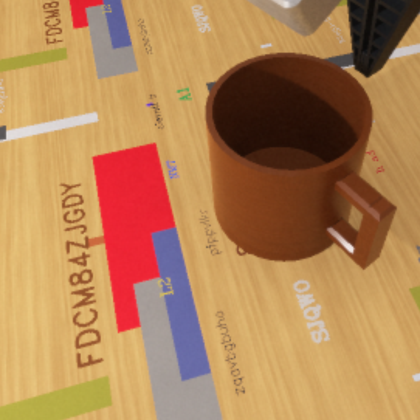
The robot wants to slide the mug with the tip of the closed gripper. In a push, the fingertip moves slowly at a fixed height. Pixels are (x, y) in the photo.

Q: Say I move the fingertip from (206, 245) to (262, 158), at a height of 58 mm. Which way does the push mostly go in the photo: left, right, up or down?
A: up

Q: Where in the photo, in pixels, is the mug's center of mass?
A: (291, 172)

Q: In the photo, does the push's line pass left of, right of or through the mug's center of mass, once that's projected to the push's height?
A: Left of it

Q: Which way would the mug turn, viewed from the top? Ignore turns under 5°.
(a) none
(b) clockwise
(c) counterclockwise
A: b
